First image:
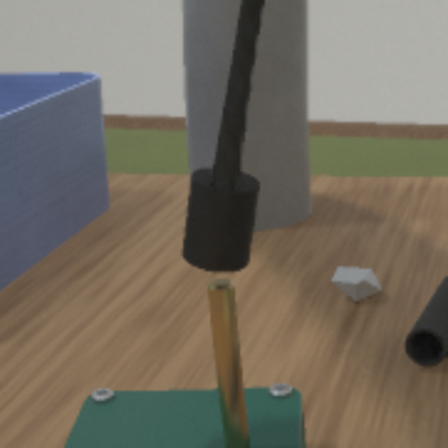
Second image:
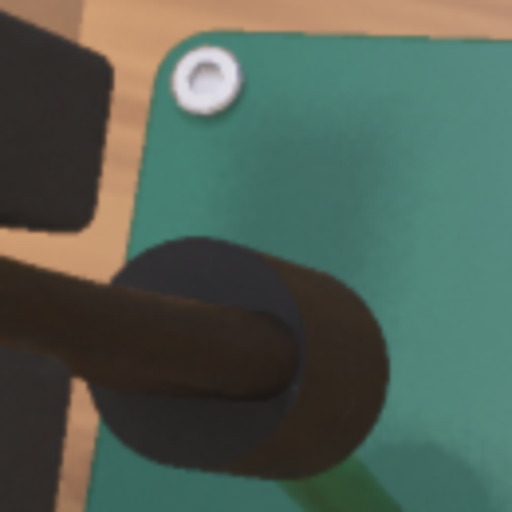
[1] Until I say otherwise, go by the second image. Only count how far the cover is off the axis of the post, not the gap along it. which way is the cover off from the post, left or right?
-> right
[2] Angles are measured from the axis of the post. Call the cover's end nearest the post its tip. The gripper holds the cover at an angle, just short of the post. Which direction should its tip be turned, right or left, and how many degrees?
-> Left, 7 degrees
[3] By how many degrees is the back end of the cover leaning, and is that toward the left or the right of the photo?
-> 7°, toward the left.
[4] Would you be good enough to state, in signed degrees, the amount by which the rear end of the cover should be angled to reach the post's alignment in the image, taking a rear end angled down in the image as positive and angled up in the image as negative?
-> -10°
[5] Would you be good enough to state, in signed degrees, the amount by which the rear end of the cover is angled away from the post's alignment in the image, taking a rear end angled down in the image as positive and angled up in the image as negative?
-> +10°
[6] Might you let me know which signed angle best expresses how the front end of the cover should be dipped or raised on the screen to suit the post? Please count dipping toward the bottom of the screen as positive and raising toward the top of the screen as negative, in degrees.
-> +10°
